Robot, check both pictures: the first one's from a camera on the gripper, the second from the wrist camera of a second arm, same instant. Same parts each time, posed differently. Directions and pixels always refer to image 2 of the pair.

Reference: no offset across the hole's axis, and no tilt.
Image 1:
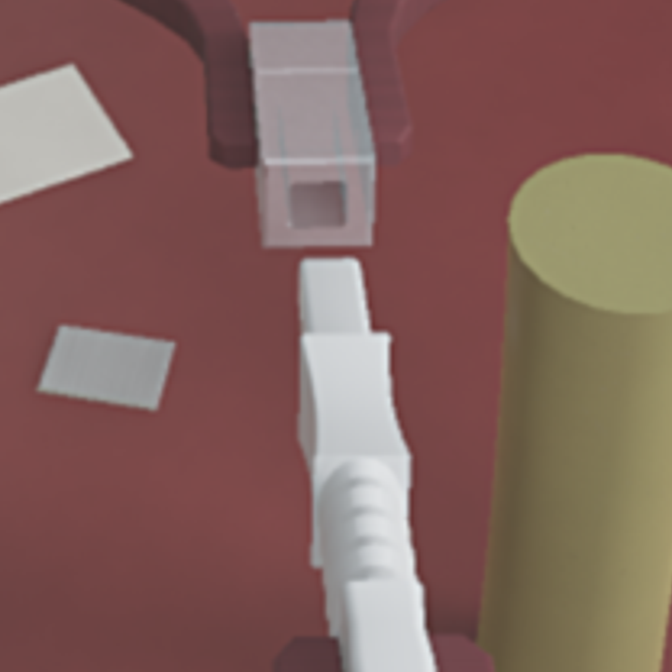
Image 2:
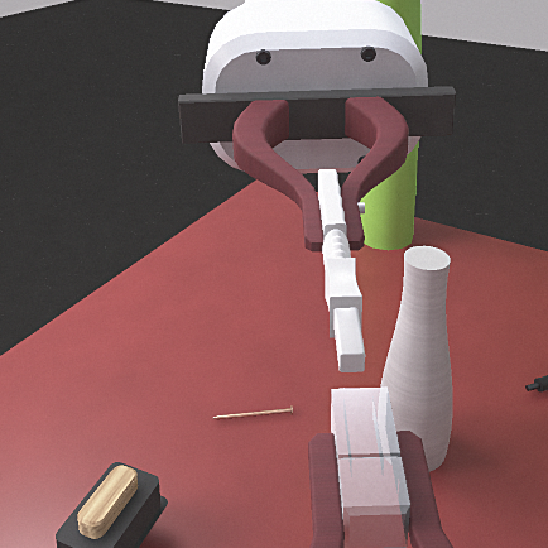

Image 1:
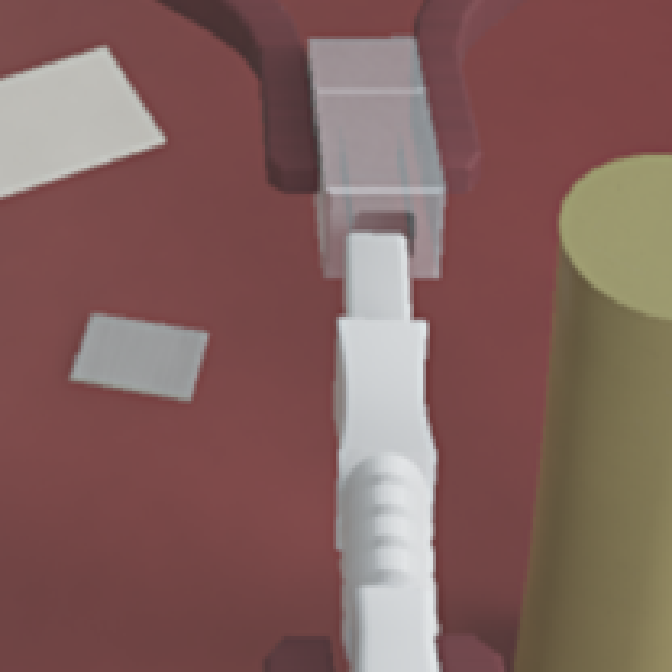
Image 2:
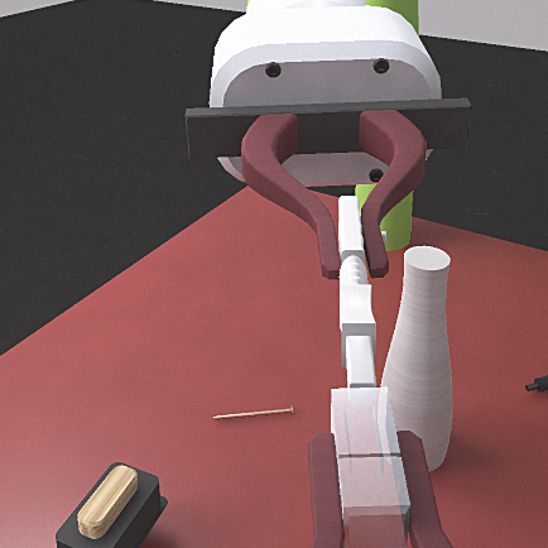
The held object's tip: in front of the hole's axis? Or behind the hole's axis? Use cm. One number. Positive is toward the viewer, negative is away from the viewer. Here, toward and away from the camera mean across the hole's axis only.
0.02
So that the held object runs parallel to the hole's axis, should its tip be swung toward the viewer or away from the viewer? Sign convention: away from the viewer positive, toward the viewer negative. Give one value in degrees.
4
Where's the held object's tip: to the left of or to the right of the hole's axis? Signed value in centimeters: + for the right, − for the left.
0.11
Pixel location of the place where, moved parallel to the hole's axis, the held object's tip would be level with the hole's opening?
(364,405)
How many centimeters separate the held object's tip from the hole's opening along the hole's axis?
0.27 cm

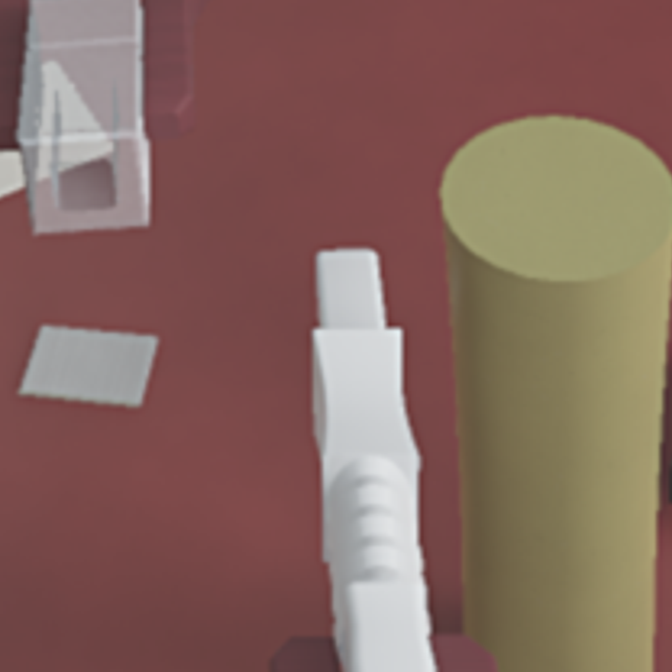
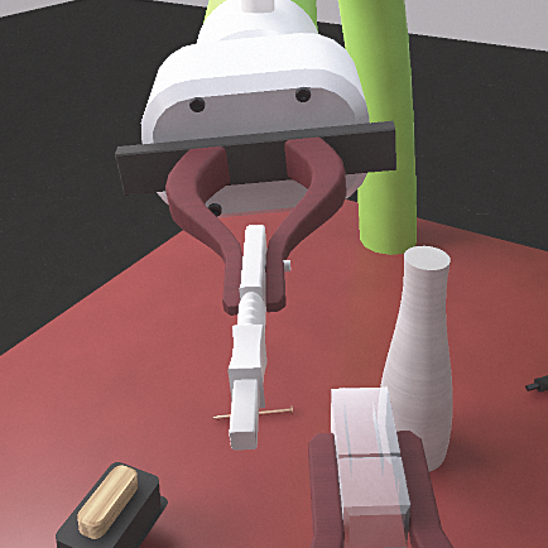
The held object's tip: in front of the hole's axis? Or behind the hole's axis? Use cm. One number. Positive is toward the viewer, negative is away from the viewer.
-0.96
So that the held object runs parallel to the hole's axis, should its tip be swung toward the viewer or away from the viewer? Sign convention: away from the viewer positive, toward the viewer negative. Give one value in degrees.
1
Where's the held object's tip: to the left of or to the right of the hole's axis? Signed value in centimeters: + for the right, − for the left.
-2.20
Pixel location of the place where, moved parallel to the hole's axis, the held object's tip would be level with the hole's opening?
(242,448)
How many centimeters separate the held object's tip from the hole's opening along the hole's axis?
0.16 cm

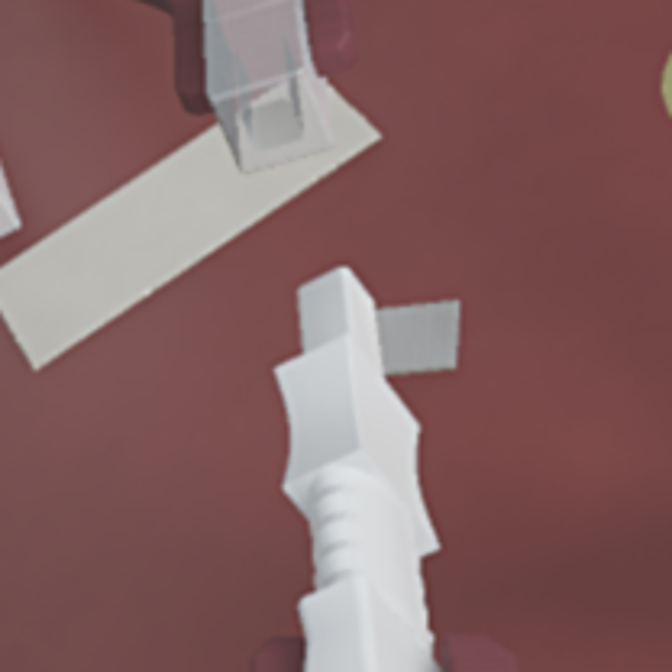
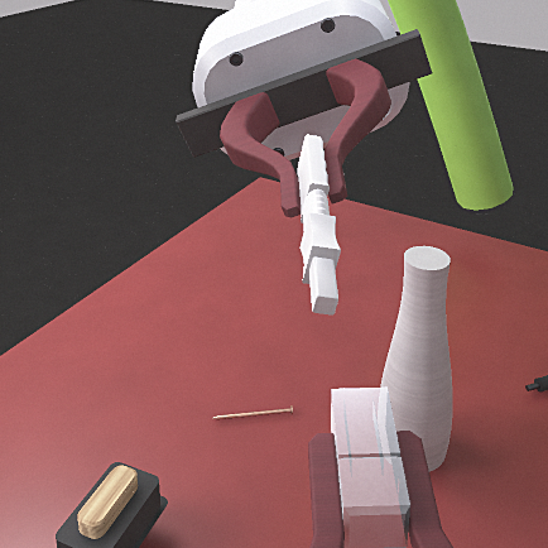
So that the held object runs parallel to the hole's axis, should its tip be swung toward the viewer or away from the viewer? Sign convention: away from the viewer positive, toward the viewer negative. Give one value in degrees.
-2
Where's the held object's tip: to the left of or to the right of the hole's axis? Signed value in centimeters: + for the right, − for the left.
-0.40
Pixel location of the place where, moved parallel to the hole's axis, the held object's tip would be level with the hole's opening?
(336,408)
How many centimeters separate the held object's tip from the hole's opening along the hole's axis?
2.75 cm

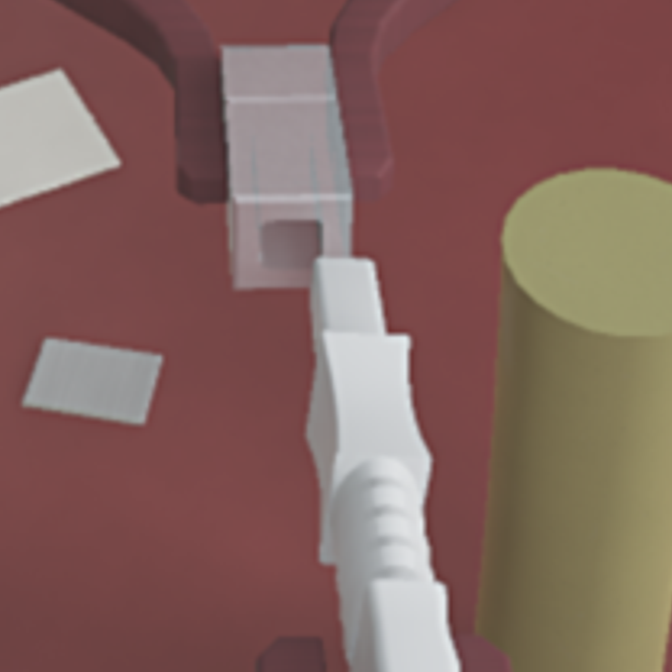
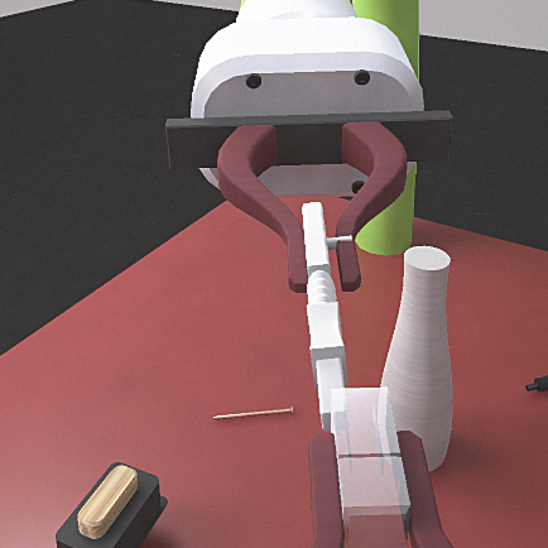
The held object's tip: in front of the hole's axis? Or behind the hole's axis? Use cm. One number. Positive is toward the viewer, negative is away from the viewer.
-0.34
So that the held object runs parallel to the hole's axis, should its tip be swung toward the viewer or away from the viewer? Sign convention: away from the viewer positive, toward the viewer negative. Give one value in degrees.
0
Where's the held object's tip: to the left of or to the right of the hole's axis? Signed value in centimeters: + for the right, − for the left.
-0.46
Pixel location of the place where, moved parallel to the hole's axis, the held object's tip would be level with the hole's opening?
(335,422)
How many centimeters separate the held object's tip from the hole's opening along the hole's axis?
0.02 cm
